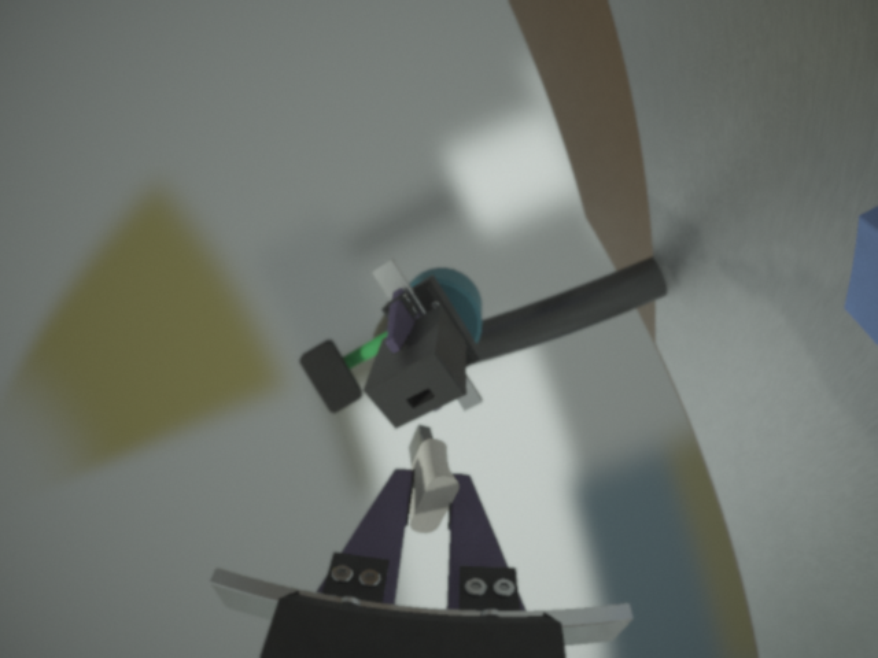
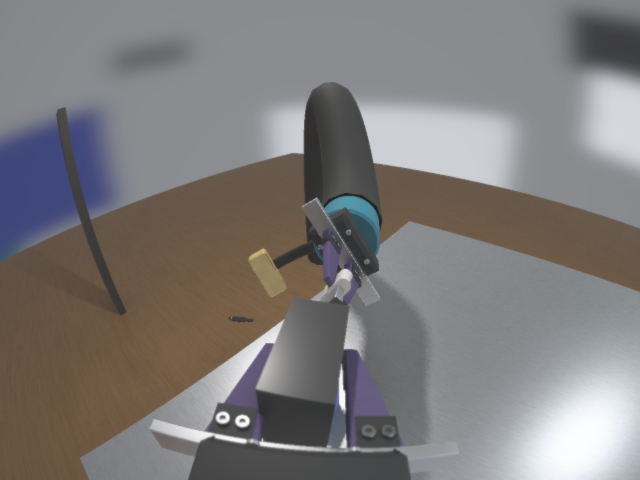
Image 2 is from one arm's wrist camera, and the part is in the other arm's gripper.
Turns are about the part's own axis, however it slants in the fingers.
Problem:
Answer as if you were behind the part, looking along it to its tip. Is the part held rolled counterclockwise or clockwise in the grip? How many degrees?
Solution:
clockwise, 17°

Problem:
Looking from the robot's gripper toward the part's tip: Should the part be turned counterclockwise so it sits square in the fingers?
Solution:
yes

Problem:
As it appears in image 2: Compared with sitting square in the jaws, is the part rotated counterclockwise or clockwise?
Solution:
counterclockwise
